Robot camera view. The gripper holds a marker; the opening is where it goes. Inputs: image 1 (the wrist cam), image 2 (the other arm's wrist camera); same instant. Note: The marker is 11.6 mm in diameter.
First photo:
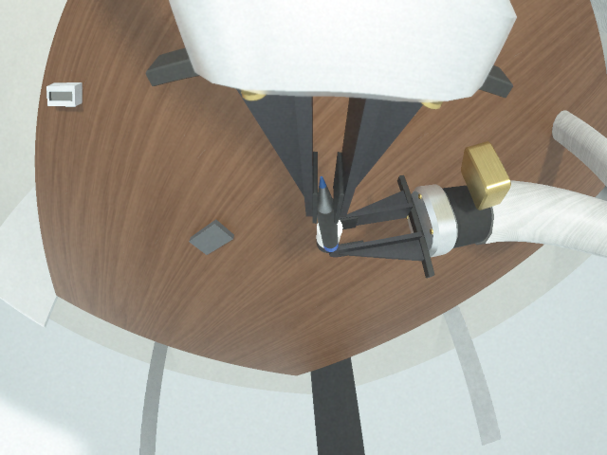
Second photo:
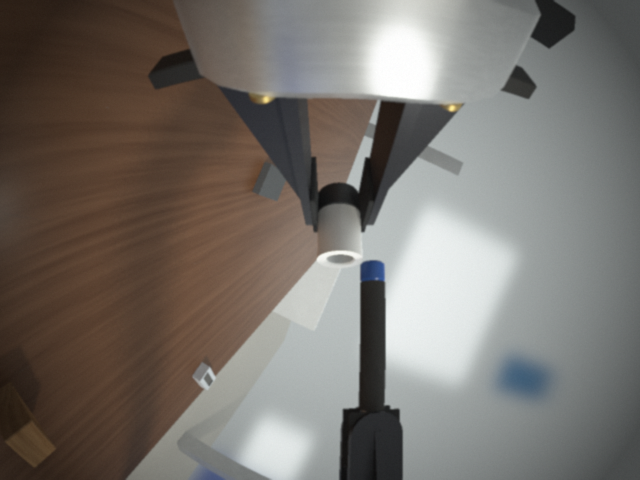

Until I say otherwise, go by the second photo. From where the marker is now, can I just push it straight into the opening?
Not yet. Tilt the marker's tail end 6° towards the camera, pivoting on its leading end. Shift the marker 14.8 mm left and 3.6 mm towards the camera. Then push it straight in.
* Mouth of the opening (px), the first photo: (329,227)
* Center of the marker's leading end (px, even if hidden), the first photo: (330,245)
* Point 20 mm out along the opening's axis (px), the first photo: (331,217)
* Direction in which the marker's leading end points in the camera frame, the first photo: [0.12, 0.36, 0.93]
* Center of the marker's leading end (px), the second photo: (372,262)
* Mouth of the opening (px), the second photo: (339,260)
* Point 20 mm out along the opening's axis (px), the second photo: (340,303)
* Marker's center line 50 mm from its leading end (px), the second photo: (372,372)
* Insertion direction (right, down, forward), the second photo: [0.00, -0.91, 0.41]
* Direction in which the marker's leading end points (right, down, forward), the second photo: [0.02, -0.95, 0.32]
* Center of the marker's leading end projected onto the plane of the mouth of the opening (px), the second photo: (372,261)
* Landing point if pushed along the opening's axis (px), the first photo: (330,245)
